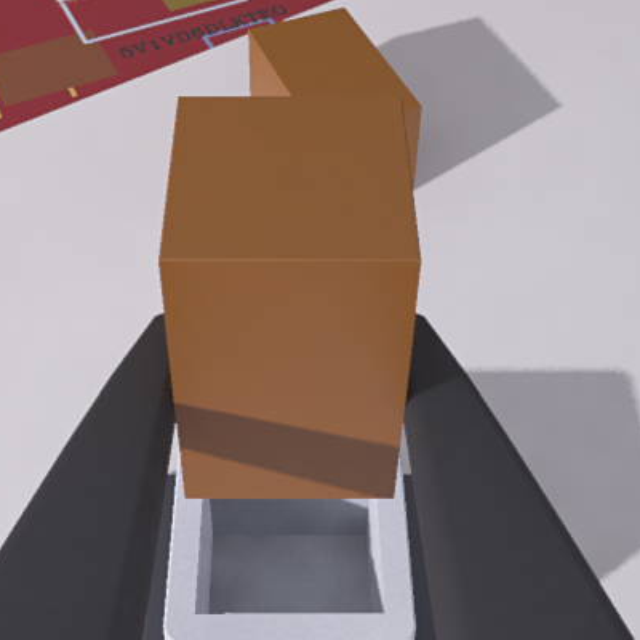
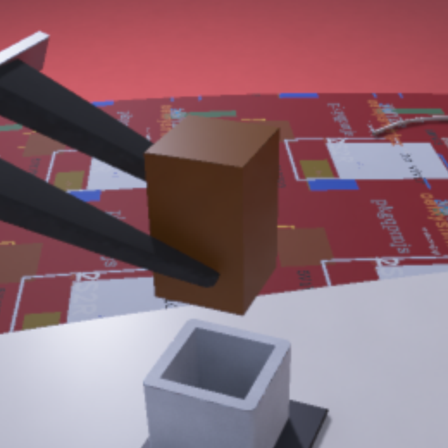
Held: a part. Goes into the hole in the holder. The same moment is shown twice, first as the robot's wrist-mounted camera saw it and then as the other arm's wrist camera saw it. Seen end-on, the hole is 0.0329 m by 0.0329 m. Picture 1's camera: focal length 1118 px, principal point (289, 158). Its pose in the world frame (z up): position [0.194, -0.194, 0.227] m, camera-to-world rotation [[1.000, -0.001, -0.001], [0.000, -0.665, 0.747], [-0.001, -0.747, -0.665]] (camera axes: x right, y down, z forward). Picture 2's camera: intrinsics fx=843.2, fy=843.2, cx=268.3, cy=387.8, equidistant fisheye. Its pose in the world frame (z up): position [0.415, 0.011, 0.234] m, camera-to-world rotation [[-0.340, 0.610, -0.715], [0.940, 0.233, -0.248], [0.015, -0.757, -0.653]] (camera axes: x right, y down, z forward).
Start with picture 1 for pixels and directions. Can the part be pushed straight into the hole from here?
Yes. It's lined up and straight, so slide it straight in.
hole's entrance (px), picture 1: (289, 527)
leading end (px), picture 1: (289, 412)
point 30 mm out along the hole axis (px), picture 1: (289, 431)
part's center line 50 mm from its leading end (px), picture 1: (289, 188)
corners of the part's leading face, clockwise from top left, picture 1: (197, 335), (381, 335), (394, 499), (184, 499)
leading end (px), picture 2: (217, 281)
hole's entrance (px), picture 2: (218, 361)
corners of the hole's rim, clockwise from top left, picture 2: (195, 327), (276, 345), (244, 399), (159, 378)
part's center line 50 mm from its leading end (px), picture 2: (213, 148)
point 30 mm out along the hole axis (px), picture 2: (217, 293)
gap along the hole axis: 35.1 mm
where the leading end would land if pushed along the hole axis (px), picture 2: (219, 361)
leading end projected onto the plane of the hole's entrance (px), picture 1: (289, 526)

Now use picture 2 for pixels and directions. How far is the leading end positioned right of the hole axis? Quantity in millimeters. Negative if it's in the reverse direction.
0.1
